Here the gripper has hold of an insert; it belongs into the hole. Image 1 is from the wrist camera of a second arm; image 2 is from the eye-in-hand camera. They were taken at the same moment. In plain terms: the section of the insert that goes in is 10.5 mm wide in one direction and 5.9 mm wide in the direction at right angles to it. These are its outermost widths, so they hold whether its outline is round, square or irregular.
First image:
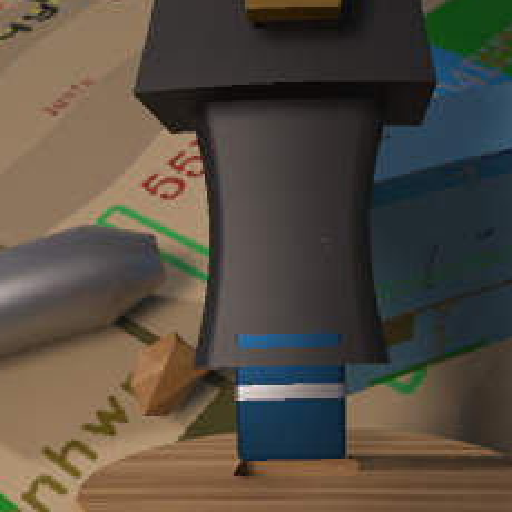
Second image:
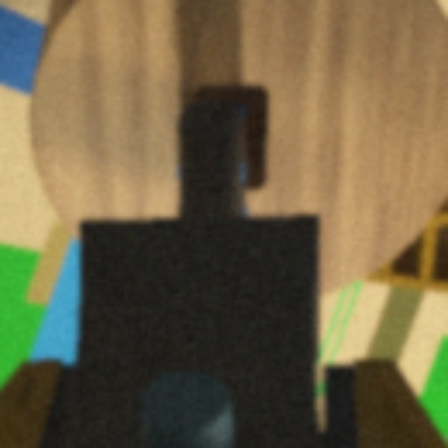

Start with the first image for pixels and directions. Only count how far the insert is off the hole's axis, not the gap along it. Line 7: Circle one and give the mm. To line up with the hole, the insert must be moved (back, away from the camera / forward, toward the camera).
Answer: Forward, toward the camera, 1.6 mm
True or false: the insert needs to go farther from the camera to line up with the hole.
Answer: False
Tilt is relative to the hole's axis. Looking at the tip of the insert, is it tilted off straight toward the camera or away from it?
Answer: Toward
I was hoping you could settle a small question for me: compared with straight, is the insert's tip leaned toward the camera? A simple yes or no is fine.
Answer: Yes
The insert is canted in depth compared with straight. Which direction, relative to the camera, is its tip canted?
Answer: Toward the camera
